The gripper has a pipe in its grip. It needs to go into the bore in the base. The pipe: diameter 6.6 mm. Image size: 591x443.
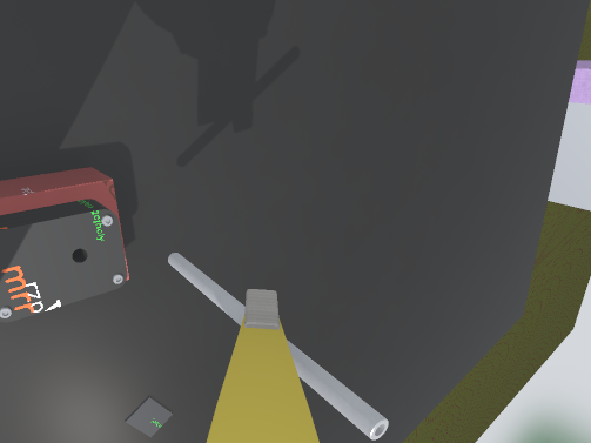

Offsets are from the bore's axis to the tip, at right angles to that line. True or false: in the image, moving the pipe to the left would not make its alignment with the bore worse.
True

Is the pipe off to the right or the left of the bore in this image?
The right

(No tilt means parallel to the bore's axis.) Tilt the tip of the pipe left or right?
Left

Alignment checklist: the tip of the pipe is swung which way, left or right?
right

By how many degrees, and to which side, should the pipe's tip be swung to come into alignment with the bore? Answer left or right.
4.0 degrees, left
